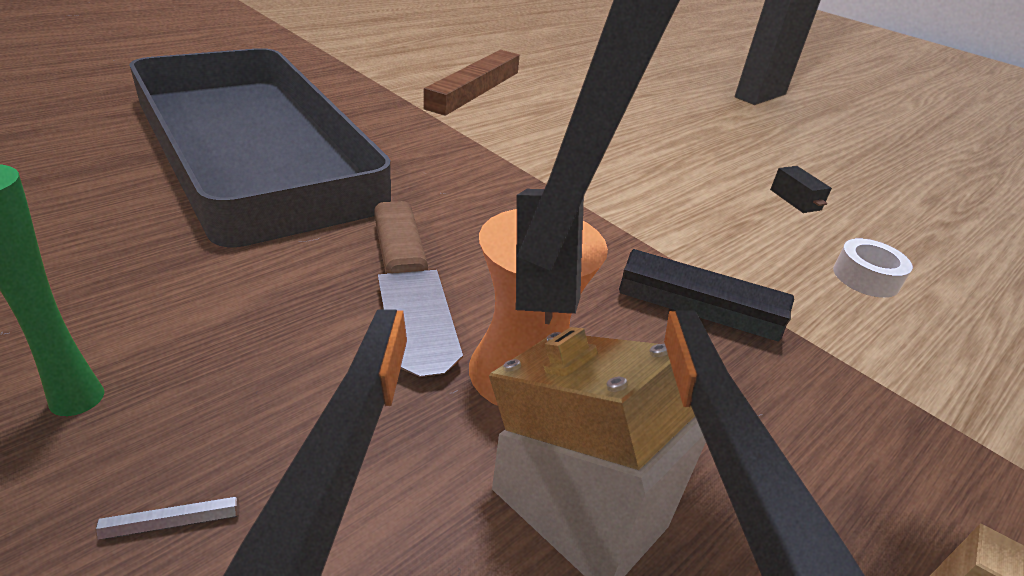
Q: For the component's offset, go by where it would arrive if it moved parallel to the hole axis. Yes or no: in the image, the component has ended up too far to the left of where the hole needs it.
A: Yes
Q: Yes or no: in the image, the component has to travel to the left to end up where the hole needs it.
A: No
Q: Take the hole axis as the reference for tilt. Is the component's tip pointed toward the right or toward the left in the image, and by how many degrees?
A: Toward the left, 16°
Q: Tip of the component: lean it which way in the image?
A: Right
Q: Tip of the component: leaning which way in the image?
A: Left
